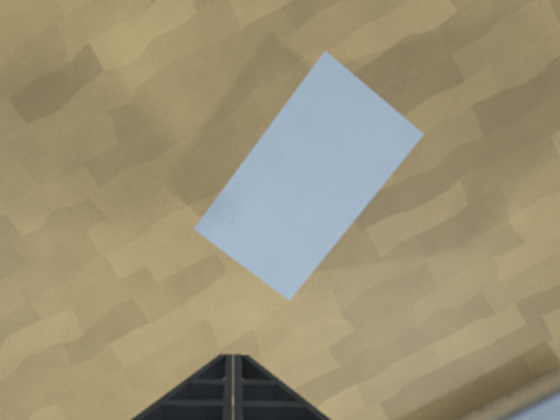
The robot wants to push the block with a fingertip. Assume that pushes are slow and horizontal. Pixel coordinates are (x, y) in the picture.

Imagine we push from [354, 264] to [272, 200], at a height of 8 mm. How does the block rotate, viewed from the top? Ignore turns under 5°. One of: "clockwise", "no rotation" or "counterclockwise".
clockwise
